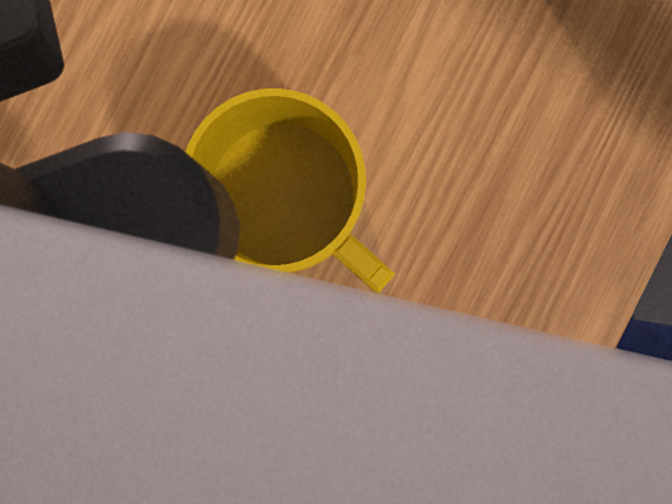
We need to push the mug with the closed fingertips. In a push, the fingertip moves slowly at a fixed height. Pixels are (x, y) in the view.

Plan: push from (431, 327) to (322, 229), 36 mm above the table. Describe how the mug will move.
It slides along with almost no turn.
